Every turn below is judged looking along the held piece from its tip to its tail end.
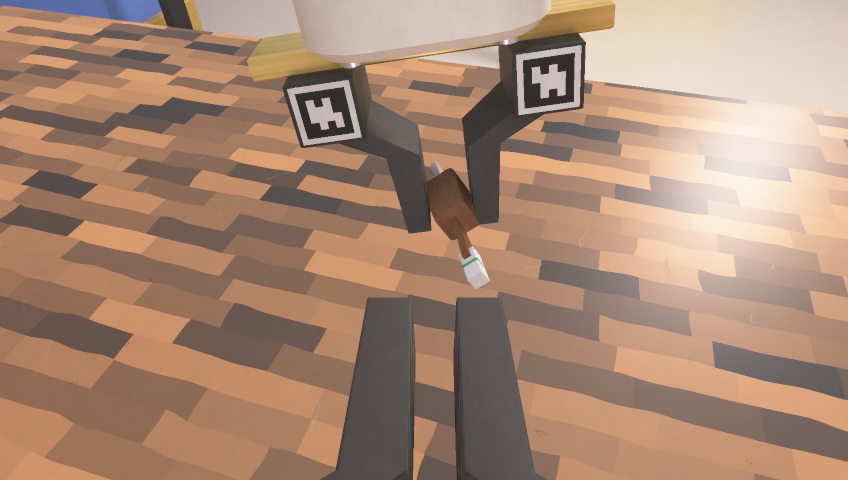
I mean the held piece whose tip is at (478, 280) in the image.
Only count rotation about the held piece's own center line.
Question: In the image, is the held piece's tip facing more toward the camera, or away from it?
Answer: toward
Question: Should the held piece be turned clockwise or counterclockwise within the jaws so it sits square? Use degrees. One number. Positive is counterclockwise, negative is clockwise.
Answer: -25
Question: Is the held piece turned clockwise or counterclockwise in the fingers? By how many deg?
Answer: counterclockwise, 25°
